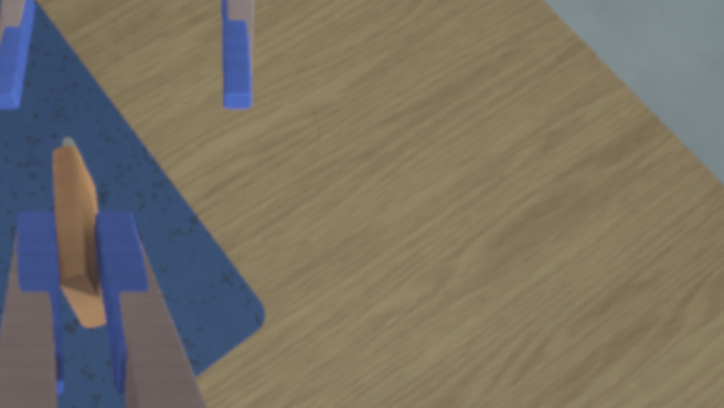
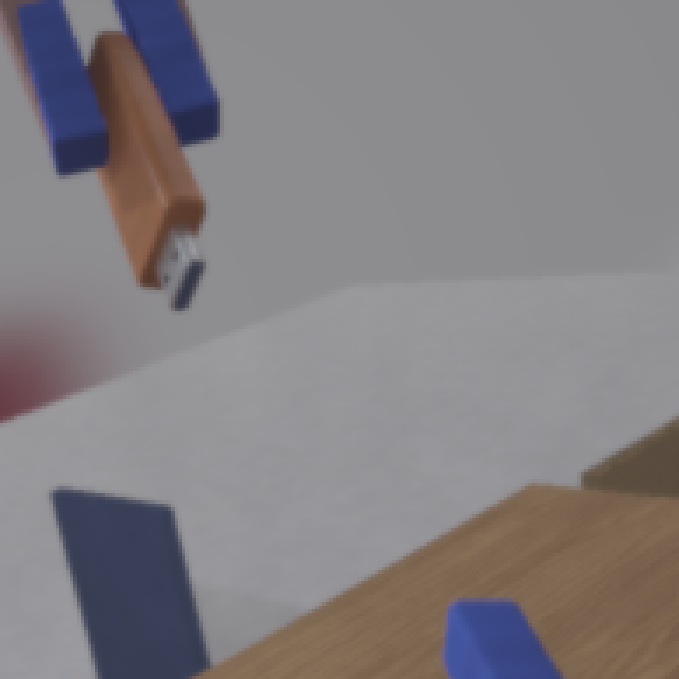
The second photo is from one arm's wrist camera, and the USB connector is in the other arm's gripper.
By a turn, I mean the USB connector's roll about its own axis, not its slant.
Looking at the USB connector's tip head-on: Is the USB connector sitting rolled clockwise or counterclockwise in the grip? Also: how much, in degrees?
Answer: 23 degrees clockwise
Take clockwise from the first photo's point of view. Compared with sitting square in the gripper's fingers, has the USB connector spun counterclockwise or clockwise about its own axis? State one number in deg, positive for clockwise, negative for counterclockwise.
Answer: -23
